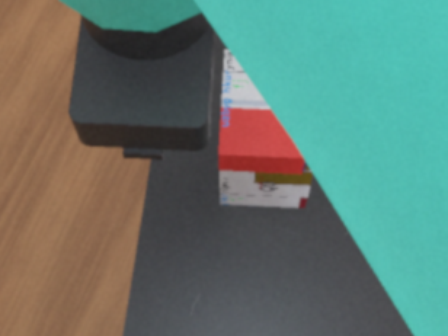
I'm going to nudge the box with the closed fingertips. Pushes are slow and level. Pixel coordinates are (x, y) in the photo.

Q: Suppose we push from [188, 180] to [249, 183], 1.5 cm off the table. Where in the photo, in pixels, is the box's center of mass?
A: [266, 132]

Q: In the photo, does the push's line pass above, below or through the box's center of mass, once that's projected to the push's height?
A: Below it

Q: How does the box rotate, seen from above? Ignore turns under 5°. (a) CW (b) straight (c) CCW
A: c
